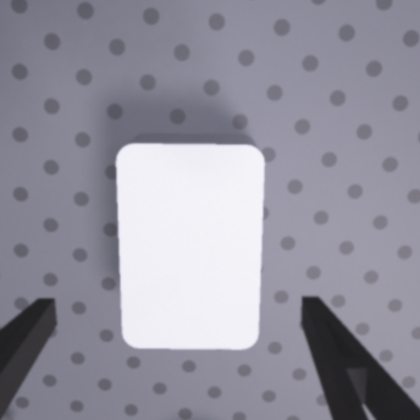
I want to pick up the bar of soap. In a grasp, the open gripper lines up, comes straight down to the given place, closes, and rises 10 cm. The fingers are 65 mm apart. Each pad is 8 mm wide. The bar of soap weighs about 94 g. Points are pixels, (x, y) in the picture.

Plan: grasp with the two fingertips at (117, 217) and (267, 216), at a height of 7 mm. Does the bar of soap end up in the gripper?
Yes
